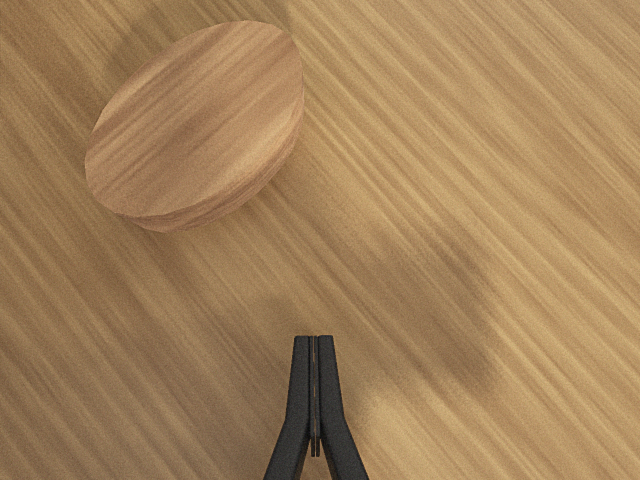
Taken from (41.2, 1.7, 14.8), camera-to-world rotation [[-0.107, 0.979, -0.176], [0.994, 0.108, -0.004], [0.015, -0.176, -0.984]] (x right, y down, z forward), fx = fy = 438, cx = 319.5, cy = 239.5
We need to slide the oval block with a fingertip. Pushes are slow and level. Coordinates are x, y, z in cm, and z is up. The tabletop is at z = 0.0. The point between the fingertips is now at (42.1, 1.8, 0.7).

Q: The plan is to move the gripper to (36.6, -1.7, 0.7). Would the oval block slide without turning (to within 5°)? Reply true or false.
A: true
